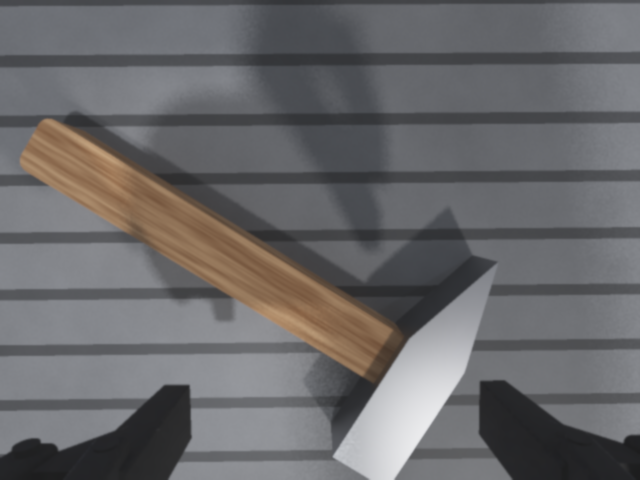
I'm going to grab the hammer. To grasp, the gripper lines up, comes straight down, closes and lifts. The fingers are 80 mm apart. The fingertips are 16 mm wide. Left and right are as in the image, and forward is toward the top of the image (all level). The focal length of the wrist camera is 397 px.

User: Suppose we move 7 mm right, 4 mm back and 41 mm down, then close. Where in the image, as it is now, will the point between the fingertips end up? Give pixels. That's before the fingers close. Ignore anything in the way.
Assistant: [349, 365]

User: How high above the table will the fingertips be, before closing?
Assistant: 14 mm

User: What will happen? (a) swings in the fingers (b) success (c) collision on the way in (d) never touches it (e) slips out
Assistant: c
